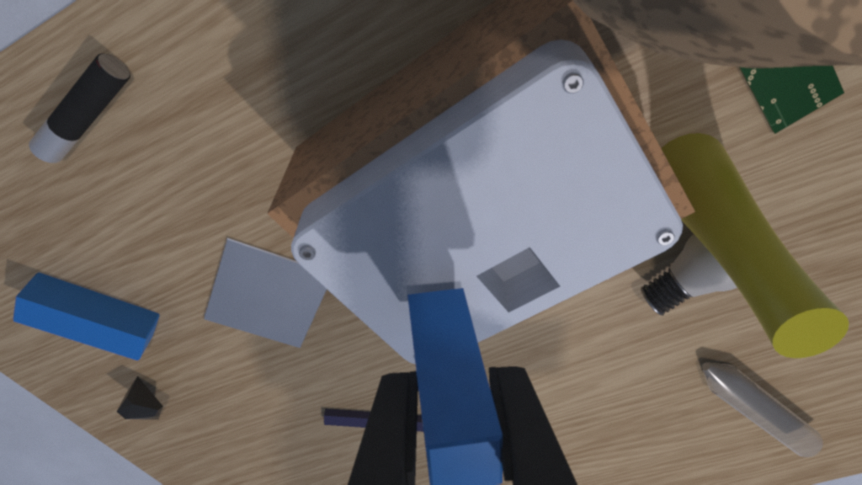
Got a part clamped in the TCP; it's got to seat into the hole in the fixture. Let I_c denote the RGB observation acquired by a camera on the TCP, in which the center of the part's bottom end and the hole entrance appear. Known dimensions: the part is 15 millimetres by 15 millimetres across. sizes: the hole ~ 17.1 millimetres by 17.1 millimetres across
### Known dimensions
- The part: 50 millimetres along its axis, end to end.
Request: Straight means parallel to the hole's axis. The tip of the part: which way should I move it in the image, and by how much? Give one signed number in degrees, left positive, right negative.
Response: -7°
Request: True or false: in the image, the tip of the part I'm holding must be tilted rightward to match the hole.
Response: True
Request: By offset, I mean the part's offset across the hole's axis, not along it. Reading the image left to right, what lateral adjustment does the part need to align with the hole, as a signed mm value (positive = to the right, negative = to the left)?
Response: +23 mm
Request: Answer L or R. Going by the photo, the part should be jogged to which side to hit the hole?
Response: R
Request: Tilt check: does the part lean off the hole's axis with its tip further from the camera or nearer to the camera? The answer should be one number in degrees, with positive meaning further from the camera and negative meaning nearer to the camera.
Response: 4
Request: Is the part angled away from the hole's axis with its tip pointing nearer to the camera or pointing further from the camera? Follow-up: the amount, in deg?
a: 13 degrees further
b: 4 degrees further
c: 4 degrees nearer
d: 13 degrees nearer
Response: b
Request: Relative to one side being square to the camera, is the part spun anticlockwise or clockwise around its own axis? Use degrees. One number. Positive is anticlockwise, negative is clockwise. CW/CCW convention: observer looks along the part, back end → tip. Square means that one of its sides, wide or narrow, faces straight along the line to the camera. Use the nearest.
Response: -5
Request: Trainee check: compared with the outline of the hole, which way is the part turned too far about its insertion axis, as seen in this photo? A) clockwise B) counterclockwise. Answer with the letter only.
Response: A
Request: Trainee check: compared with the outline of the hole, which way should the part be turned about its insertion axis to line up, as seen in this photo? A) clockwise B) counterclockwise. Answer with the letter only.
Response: B
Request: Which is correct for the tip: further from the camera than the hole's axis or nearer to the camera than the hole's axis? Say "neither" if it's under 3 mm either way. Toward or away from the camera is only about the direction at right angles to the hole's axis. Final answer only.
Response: neither
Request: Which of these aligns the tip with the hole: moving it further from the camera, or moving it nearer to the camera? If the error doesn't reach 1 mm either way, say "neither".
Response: nearer
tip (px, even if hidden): (436, 311)
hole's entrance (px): (518, 281)
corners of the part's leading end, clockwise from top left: (409, 294), (460, 288), (462, 327), (414, 333)
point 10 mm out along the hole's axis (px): (523, 305)
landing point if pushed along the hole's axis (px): (436, 294)
